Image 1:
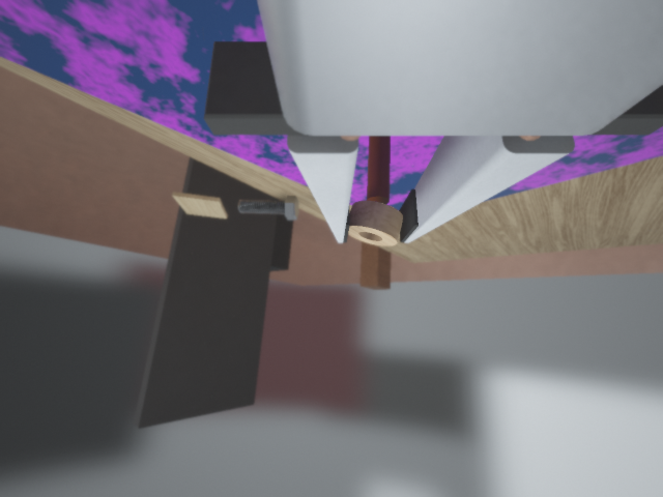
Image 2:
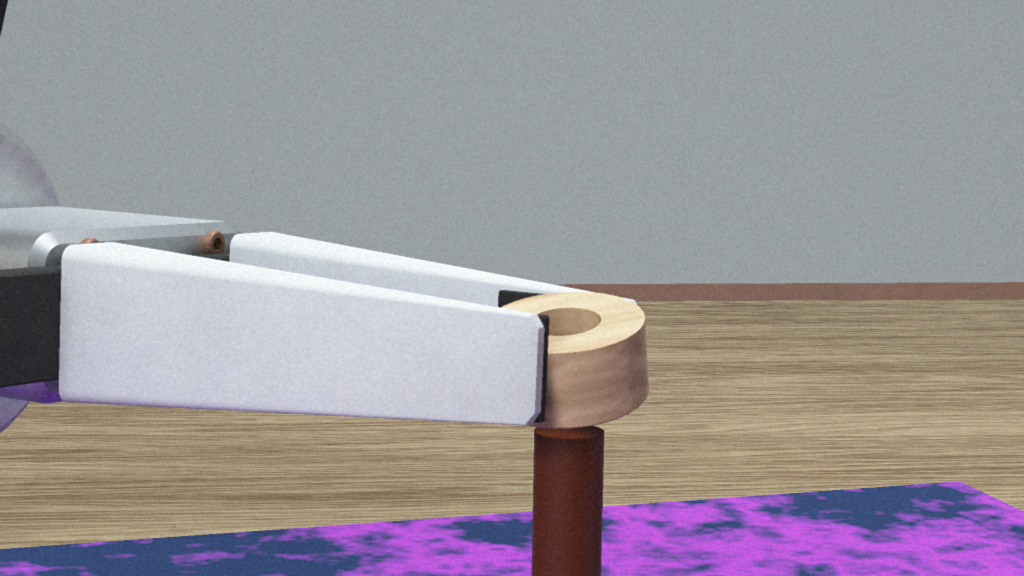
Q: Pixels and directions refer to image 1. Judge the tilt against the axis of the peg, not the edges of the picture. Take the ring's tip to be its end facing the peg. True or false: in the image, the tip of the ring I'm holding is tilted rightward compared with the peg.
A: True
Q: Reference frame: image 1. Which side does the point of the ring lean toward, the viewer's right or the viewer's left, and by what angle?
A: The viewer's right, 13°
